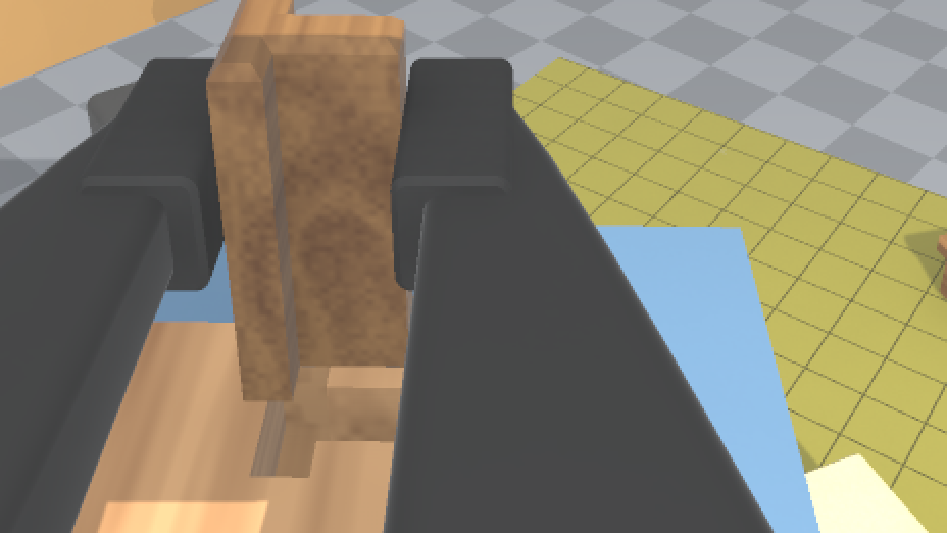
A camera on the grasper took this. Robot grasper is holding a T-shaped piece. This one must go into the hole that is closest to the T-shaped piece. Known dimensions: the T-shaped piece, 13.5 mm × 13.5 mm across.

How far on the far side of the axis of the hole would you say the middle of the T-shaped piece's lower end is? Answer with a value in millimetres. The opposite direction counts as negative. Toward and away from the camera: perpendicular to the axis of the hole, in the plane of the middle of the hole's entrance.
-0.7

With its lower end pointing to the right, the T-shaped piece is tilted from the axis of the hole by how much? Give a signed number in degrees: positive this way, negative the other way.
0
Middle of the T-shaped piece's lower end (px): (335, 352)
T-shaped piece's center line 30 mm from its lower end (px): (315, 59)
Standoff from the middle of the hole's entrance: 8.3 mm
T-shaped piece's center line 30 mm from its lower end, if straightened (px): (315, 59)
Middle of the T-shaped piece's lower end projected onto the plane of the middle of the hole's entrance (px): (340, 420)
